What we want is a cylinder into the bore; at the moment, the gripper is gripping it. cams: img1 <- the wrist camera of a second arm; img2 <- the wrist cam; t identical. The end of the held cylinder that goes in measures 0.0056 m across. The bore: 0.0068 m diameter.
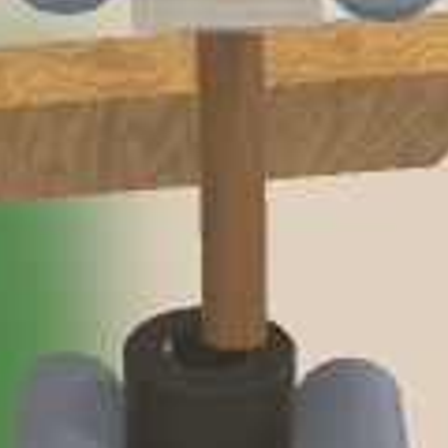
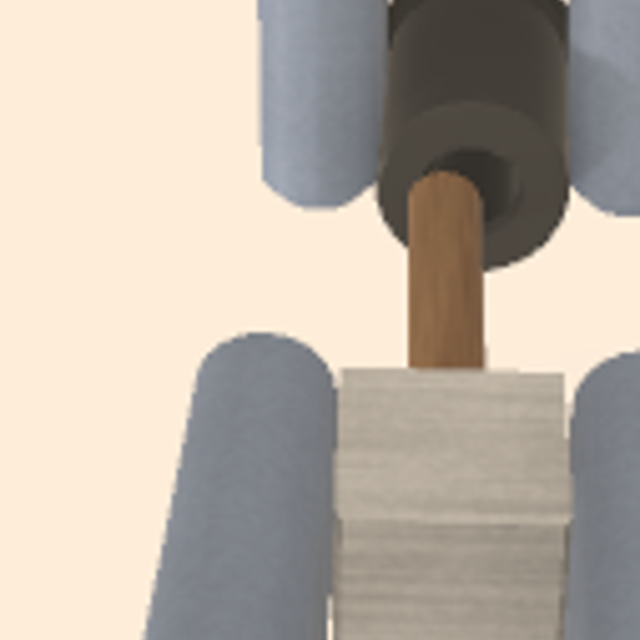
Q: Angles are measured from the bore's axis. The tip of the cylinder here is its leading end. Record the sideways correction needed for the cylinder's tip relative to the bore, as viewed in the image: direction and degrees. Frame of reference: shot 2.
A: Right, 2°
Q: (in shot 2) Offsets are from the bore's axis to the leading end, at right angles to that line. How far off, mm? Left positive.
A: 2.1 mm
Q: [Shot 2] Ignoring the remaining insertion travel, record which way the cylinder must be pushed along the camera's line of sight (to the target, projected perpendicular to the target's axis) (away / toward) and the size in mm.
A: Toward, 0.9 mm
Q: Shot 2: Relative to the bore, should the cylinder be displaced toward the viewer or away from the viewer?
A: Toward the viewer
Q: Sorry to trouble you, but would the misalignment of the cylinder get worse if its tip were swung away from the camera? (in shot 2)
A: No
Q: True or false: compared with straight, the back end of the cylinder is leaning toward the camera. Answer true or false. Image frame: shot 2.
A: false
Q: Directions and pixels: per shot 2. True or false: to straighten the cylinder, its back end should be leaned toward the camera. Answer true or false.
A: true
